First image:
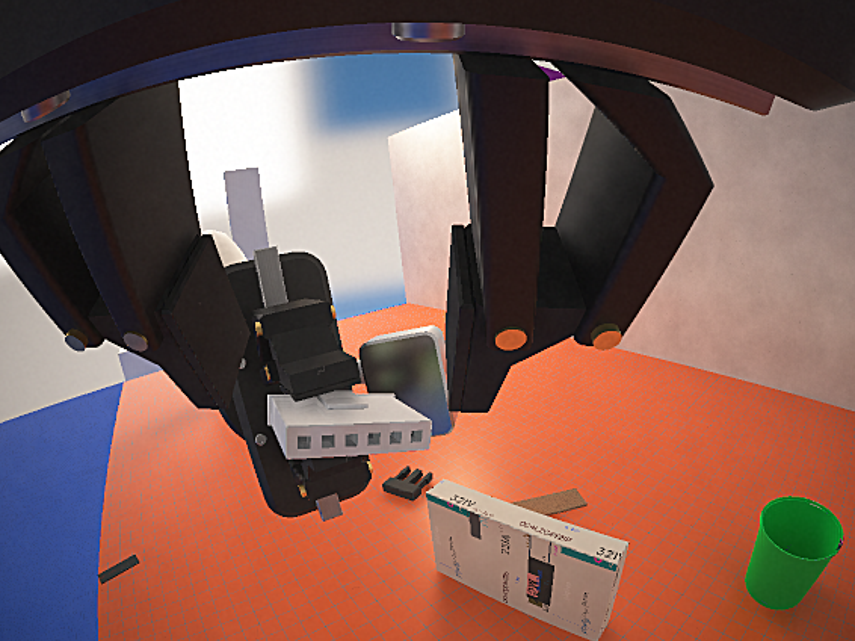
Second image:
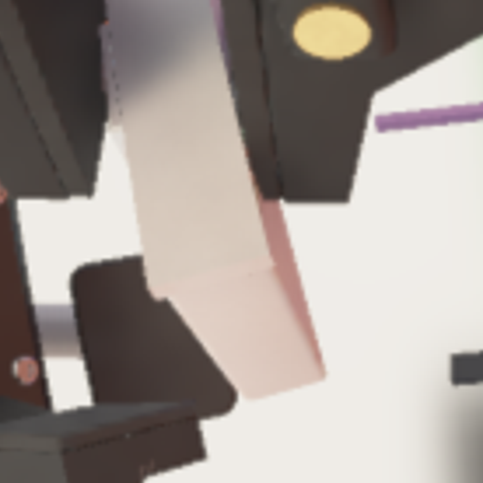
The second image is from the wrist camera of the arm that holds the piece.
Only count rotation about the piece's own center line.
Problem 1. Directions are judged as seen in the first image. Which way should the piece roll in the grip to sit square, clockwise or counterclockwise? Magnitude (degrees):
15.4° counterclockwise

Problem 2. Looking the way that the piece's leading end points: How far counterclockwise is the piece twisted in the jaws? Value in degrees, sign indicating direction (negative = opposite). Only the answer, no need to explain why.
15.4

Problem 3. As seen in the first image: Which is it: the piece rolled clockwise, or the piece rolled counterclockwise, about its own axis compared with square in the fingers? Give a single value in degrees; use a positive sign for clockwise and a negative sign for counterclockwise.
15.4

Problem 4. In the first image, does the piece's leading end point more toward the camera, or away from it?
toward
